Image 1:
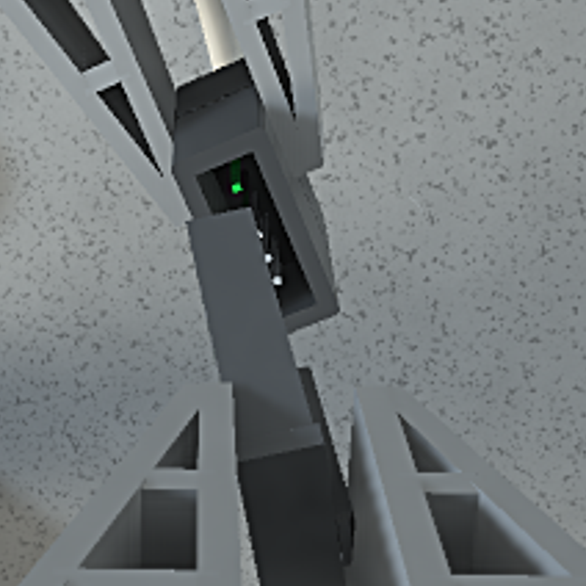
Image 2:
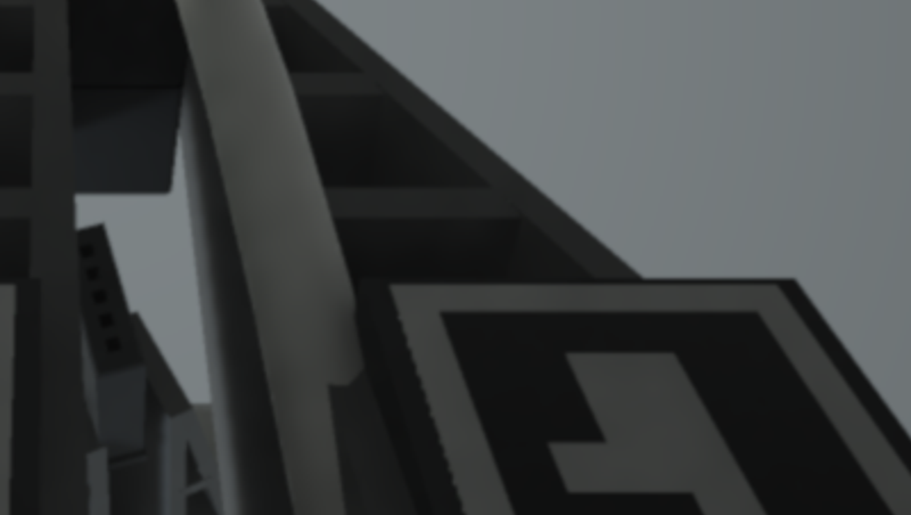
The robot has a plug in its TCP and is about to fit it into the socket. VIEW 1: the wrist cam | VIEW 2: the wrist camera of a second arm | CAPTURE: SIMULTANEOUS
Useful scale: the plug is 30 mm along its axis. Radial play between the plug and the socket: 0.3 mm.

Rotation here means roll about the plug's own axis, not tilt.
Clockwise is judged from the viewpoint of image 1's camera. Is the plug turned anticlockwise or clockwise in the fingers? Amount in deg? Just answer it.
11 degrees anticlockwise
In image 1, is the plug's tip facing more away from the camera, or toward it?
Away
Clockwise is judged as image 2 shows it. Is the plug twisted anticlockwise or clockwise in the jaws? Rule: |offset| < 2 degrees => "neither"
Clockwise
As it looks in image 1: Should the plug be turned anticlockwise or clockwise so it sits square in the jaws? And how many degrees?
11 degrees clockwise
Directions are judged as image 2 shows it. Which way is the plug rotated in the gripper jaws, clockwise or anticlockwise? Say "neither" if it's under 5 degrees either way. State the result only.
Clockwise
